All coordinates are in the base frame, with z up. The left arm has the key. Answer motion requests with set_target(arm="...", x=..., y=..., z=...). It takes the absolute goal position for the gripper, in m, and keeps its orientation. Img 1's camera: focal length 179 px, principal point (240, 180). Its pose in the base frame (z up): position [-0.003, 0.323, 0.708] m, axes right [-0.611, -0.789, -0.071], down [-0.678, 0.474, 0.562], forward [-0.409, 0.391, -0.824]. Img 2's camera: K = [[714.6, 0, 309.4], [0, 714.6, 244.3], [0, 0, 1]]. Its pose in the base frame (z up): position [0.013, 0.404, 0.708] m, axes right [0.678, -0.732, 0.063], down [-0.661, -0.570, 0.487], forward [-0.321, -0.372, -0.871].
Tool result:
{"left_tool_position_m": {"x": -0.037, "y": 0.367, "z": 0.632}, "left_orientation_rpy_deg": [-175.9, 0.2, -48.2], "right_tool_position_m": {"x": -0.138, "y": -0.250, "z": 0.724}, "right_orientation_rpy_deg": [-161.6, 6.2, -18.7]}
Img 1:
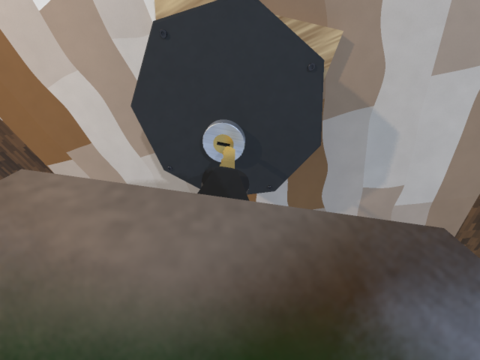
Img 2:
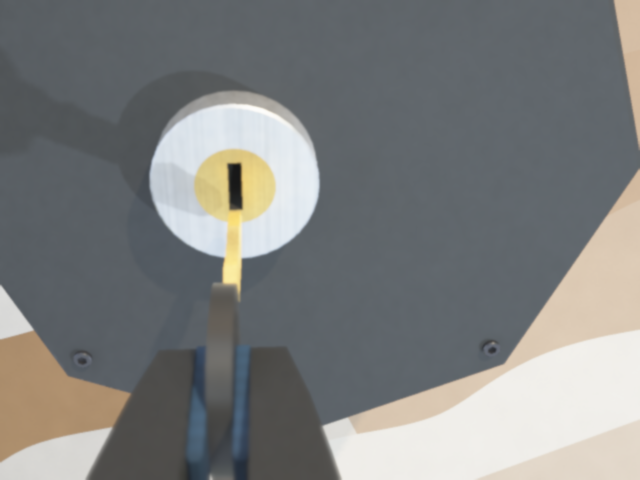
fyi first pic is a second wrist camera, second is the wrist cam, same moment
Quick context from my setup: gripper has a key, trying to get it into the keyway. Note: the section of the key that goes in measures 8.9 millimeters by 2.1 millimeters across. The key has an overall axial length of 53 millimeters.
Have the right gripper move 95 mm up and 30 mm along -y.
set_target(arm="right", x=-0.138, y=-0.280, z=0.819)
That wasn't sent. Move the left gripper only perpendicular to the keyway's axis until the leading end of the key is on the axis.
set_target(arm="left", x=-0.034, y=0.370, z=0.632)
